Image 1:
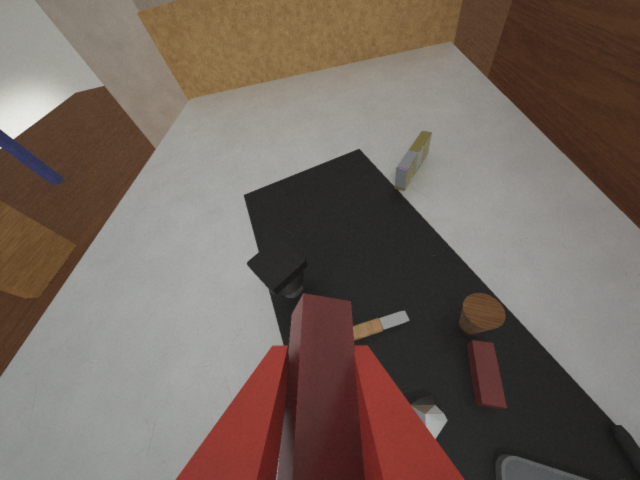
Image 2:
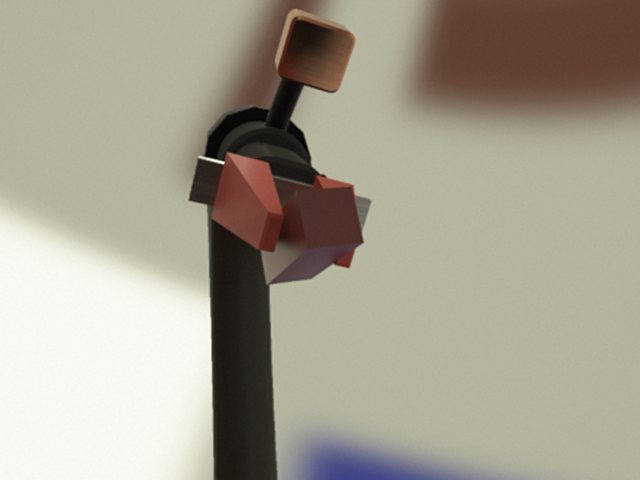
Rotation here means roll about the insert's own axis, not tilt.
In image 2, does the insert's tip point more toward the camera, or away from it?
toward
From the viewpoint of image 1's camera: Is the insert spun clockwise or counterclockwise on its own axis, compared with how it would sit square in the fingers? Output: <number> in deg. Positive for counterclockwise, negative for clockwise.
-18
